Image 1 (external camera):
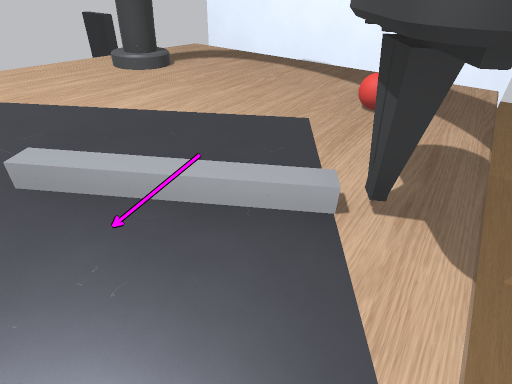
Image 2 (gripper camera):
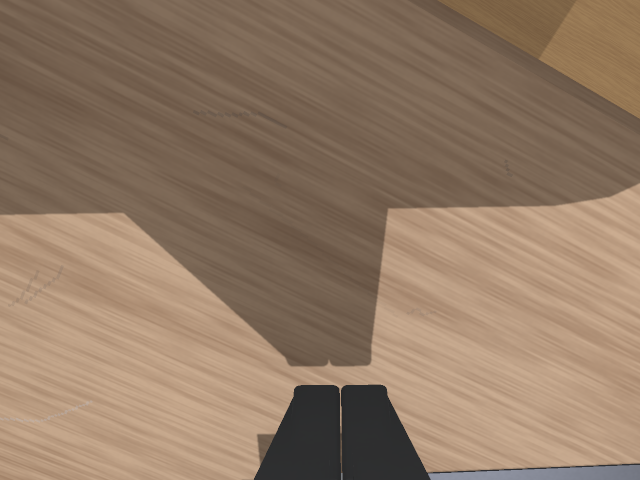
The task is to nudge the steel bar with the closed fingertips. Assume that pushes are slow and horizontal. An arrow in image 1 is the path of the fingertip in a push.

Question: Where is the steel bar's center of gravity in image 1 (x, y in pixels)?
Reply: [174, 179]
